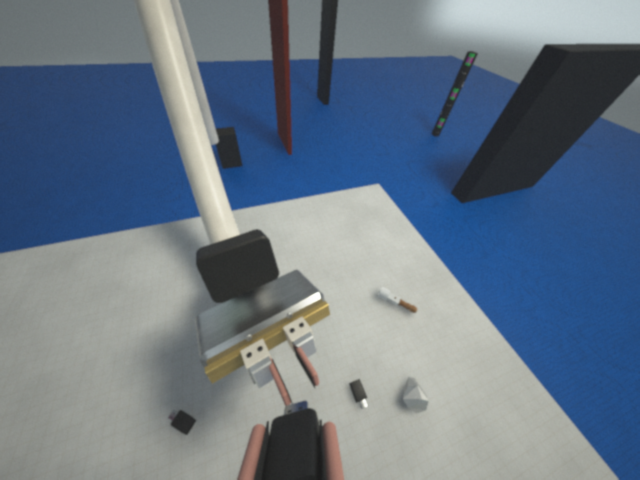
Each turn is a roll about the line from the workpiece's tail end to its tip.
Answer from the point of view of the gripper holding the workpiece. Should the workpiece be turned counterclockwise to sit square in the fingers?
No

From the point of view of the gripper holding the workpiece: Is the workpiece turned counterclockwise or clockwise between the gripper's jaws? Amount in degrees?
Counterclockwise, 14.2°

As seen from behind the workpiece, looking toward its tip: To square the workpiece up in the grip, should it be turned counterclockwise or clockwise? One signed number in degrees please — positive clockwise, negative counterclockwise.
14.2

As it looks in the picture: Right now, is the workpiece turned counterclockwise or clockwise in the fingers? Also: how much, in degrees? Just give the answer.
Counterclockwise, 14.2°
